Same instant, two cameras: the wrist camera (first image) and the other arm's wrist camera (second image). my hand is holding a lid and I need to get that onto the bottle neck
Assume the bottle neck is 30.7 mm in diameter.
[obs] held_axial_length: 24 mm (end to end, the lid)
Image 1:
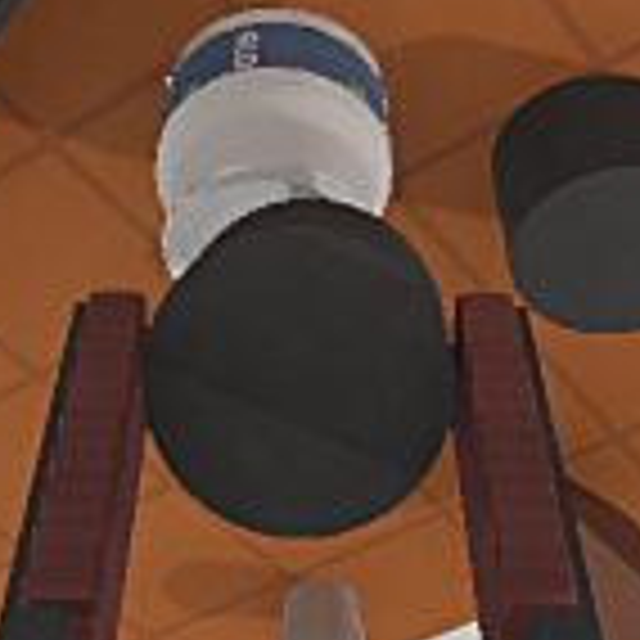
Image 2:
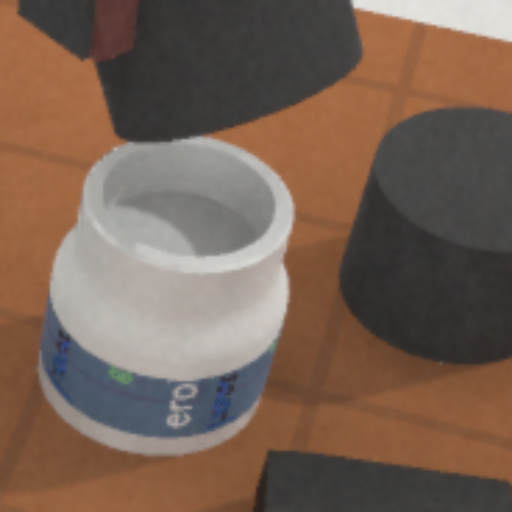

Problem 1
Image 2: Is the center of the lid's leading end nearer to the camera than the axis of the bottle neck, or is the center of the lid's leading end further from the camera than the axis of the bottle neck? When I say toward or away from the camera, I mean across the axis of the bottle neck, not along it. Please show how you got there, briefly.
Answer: Image 2: leading end at x=236, y=92, bottle neck at x=188, y=198
Image 1: leading end at x=310, y=331, bottle neck at x=271, y=249
Let g be the gap along the axis, d the offset away from image 2's camera, and s the offset to the right in image 2
s ≈ 3.3 mm
In image 2 it looks 15.3 mm out along the axis: 0.78 g + 0.63 d = 15.3
In image 1 it looks 10.4 mm out along the axis: 0.68 g - 0.5 d + 0.53 s = 10.4
Solving: g = 16.0 mm, d = 4.5 mm
Answer: Further
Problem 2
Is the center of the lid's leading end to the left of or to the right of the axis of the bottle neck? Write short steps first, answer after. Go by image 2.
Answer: Leading end at x=236, y=92, bottle neck at x=188, y=198
Gap along the axis ≈ 16.1 mm
Pushed straight on, it lands at x=215, y=183
Its miss has a component of 22.6 px to the right
Scale that way ≈ 6.92 px/mm
Offset = 22.6 / 6.92 = 3.3 mm
Answer: Right
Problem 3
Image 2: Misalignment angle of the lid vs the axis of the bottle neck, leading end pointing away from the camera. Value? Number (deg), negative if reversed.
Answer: -20
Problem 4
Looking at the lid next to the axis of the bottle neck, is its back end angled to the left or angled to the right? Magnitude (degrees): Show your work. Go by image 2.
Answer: Leading end at x=236, y=92
10 mm back along its center line: x=218, y=23
If it were straight, that would be at x=251, y=31
The difference has a component of 33.7 px to the left
At about 7.39 px/mm, that's 33.7 / 7.39 = 4.6 mm
Its back end leans asin(4.6 / 10) = 27° that way, so its leading end points to the right
Answer: 27° left
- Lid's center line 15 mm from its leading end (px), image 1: x=301, y=361
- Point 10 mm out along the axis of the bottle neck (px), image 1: x=269, y=300
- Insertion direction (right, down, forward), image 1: [0.01, -0.56, 0.83]
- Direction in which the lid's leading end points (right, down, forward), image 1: [0.08, -0.02, 1.00]
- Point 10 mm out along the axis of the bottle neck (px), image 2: x=201, y=143
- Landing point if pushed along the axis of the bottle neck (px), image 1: x=309, y=247
